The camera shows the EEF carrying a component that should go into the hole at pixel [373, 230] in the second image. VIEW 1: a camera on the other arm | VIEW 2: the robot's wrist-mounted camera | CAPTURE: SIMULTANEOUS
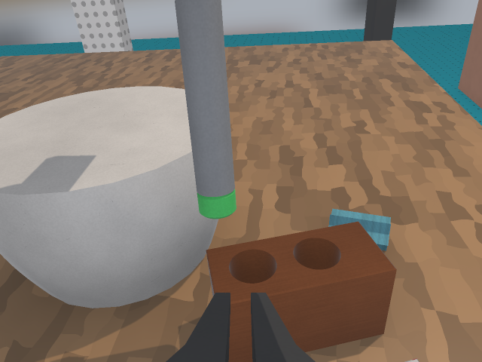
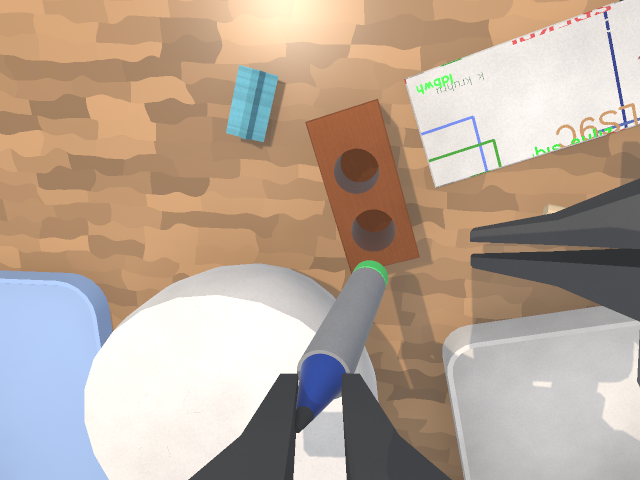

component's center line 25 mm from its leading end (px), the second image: (357, 303)
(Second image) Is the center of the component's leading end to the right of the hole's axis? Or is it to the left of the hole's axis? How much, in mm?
0.3 mm left
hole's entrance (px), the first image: (252, 265)
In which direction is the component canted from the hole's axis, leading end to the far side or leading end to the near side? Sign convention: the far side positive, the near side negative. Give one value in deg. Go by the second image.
-1
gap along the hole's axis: 24.9 mm
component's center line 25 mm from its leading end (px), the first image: (211, 142)
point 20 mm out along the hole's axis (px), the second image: (372, 244)
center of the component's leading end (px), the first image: (218, 211)
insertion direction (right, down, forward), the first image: [0.07, 0.85, 0.52]
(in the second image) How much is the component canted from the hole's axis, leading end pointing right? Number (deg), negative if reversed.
9
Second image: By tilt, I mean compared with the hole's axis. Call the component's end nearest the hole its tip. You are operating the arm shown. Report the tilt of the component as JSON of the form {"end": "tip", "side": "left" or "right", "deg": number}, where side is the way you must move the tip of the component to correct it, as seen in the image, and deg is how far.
{"end": "tip", "side": "left", "deg": 9}
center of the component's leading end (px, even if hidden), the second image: (370, 276)
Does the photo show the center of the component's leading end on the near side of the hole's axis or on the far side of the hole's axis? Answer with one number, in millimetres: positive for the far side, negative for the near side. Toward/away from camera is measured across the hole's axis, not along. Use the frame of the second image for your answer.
11.0
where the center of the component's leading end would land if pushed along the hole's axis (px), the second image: (371, 256)
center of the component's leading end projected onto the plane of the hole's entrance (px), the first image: (224, 264)
